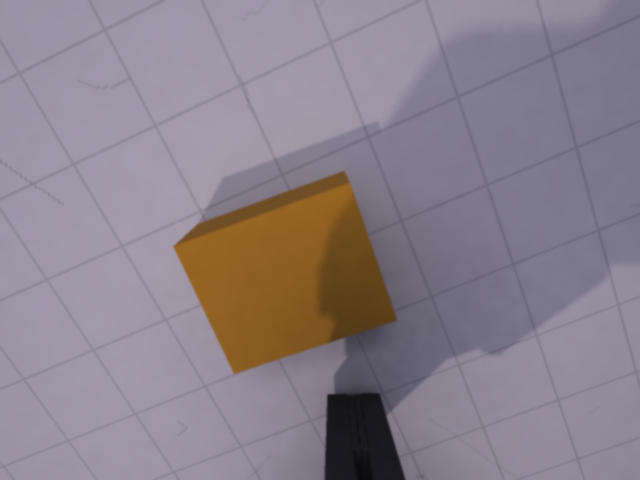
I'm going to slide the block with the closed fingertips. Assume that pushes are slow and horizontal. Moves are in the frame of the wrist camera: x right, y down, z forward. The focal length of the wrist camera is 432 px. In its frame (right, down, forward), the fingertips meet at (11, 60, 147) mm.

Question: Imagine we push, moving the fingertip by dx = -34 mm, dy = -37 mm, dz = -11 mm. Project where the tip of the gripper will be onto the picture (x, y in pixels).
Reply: (248, 313)

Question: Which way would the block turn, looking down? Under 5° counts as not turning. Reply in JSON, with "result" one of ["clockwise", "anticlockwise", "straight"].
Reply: {"result": "clockwise"}
